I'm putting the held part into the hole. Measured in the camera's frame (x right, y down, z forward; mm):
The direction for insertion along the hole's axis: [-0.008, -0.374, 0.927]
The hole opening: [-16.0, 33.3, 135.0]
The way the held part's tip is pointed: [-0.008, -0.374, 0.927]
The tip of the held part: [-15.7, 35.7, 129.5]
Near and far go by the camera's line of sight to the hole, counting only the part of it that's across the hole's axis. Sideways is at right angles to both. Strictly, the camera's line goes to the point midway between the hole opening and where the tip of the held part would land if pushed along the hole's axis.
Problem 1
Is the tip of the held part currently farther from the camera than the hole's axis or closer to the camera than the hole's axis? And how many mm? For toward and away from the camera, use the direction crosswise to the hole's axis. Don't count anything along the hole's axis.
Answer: 0 mm
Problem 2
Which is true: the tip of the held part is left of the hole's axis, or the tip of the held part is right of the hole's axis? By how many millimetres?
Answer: 0 mm
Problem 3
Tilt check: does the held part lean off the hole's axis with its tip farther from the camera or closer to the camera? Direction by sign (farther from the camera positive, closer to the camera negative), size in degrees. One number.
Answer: 0.0
